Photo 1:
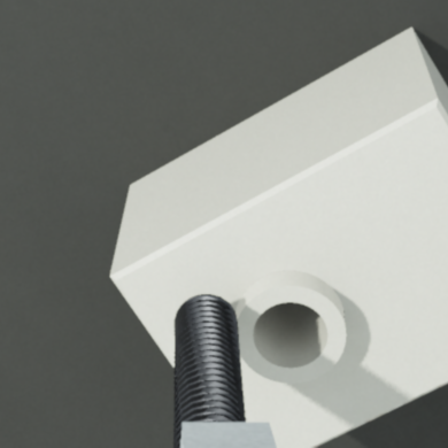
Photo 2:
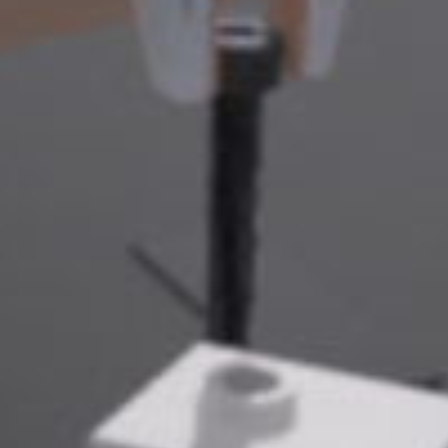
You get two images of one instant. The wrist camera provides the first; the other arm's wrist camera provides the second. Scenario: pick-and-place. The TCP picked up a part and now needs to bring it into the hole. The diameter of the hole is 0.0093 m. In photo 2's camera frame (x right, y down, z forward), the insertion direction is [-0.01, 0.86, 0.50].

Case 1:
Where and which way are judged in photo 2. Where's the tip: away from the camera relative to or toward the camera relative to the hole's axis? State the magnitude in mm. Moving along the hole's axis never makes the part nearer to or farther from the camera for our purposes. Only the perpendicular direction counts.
away, 10.3 mm
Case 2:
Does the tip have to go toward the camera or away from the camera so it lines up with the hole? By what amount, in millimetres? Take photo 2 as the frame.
toward, 10.3 mm
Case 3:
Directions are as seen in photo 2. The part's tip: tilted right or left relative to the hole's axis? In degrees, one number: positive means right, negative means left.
-1
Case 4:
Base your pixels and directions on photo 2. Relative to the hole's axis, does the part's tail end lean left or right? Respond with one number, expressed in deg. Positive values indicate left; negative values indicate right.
-1
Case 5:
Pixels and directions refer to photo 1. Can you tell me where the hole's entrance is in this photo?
(290, 335)
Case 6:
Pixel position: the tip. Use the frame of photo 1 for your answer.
(205, 320)
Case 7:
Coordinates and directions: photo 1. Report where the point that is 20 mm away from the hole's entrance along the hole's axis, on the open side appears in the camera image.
(294, 423)
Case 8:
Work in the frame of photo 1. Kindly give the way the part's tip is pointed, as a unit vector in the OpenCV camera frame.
[0.03, -0.35, 0.94]
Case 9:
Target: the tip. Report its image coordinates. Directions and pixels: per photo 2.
(228, 338)
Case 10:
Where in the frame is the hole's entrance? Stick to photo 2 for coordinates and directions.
(250, 381)
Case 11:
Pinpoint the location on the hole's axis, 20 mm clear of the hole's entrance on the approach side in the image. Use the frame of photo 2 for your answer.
(252, 251)
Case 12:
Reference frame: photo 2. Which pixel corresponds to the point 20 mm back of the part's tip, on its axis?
(232, 214)
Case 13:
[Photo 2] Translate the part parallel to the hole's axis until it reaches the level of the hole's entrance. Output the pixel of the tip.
(228, 350)
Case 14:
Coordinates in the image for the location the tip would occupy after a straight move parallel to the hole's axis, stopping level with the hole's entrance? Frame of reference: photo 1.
(206, 313)
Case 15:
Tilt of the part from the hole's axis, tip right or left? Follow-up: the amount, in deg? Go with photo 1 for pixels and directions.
left, 3°
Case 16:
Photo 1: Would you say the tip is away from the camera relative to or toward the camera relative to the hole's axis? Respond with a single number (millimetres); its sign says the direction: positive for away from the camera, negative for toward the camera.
-2.8
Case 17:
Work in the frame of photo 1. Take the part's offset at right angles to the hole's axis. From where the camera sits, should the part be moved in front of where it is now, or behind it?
behind
